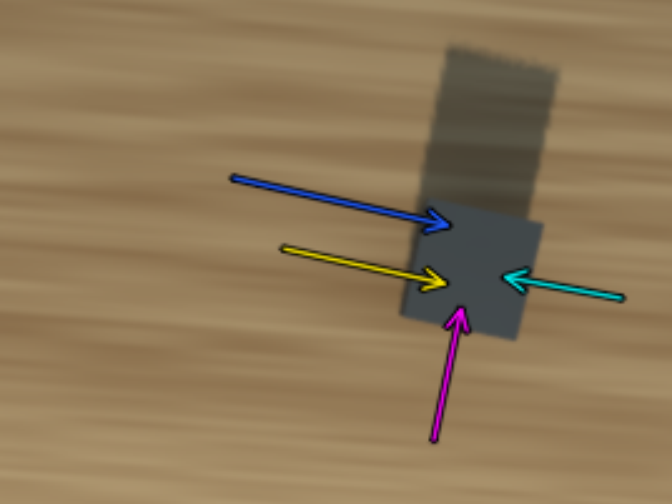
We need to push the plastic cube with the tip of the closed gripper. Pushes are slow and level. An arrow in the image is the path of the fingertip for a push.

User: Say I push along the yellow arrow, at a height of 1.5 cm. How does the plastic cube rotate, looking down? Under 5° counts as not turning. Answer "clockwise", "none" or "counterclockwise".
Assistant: counterclockwise
